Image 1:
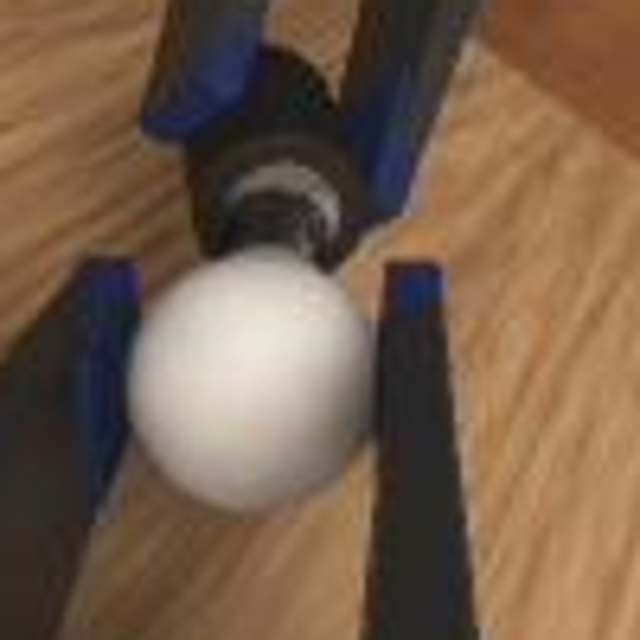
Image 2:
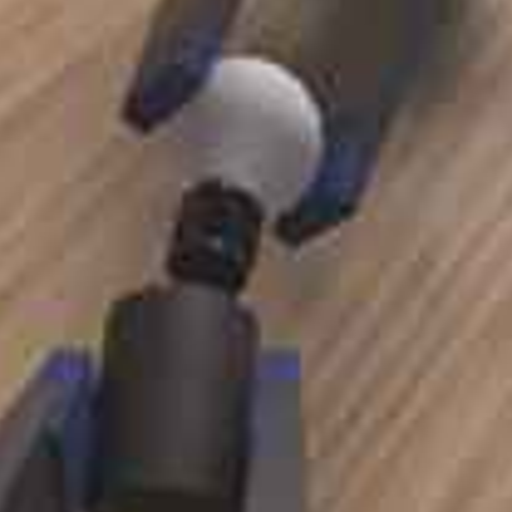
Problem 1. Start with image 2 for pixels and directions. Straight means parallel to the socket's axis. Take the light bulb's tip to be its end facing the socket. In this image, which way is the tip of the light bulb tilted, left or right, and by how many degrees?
Left, 8 degrees

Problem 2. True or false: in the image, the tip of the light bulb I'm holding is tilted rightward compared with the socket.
False

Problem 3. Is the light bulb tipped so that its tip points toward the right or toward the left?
Its tip points toward the left.

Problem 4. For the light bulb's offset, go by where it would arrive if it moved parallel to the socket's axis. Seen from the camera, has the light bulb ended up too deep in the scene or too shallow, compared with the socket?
Too shallow

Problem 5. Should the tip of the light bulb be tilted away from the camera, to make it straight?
Yes

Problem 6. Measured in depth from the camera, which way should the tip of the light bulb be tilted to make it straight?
Away from the camera

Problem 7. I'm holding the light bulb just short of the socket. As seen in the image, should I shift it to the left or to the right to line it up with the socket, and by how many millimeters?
To the left, 3.0 mm
